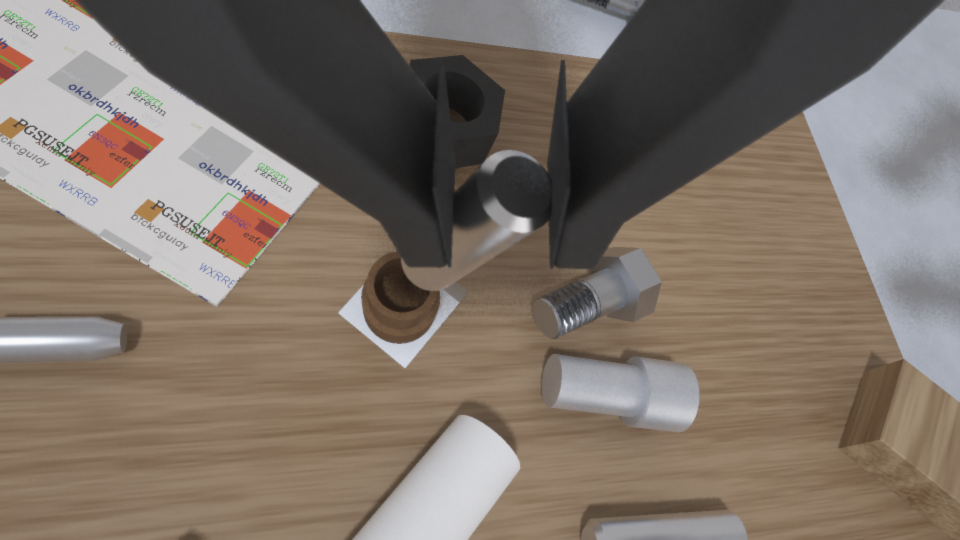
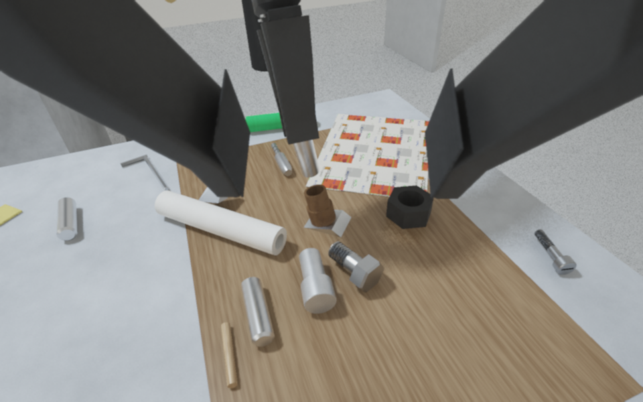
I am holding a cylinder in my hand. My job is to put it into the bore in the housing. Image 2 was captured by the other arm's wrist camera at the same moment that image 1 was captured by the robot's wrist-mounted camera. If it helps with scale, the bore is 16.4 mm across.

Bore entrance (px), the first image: (402, 284)
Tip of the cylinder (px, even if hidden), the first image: (428, 262)
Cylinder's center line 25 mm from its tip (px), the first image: (464, 233)
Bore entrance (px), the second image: (314, 190)
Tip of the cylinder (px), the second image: (310, 172)
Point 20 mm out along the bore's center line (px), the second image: (309, 172)
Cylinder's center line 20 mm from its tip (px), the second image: (306, 155)
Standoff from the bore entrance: 22 mm
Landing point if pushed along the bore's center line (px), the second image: (317, 193)
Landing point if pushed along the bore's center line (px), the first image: (423, 283)
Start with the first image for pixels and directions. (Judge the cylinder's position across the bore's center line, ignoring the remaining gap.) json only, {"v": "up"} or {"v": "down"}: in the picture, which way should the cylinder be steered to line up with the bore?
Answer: {"v": "down"}
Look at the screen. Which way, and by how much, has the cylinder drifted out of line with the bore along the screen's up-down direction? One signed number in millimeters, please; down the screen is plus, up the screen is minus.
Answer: -1 mm
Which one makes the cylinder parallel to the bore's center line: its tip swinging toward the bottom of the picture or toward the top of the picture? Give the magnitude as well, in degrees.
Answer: 0 degrees
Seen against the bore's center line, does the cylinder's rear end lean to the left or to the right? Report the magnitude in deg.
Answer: 14 degrees right
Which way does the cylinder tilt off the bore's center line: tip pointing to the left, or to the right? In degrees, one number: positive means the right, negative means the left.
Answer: -14
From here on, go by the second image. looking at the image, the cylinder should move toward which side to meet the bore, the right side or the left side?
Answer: the left side
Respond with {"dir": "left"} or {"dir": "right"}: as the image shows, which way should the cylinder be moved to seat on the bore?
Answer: {"dir": "left"}
